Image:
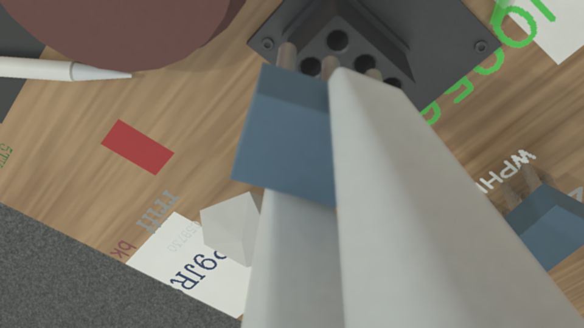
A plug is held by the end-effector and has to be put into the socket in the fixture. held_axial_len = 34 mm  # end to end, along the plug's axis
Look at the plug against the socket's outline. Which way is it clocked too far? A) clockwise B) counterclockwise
B

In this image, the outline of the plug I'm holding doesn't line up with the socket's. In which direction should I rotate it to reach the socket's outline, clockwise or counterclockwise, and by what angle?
Clockwise, 24°.

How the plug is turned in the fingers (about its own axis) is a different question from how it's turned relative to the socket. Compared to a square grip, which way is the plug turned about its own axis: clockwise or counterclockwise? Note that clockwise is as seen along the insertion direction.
Counterclockwise

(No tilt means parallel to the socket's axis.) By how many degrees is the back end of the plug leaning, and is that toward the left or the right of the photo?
2°, toward the left.

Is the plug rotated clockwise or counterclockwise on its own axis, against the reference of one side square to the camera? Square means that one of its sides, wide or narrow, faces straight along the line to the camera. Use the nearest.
Clockwise

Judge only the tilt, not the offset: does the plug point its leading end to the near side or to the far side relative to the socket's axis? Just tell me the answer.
Near side

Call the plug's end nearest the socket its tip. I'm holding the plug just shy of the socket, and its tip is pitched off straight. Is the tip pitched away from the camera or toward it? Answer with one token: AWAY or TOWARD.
TOWARD

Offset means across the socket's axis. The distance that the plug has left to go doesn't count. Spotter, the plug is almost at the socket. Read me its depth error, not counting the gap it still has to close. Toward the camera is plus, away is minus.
+12 mm

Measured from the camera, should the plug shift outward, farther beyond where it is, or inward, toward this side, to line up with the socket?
Outward
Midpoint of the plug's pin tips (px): [323, 82]
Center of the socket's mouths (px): [351, 78]
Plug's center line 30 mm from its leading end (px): [322, 150]
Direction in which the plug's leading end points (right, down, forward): [0.06, -0.64, 0.76]
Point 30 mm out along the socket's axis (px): [359, 131]
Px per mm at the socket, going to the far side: 2.8
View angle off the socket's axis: 29°
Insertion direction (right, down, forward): [0.02, -0.61, 0.79]
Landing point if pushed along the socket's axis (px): [321, 48]
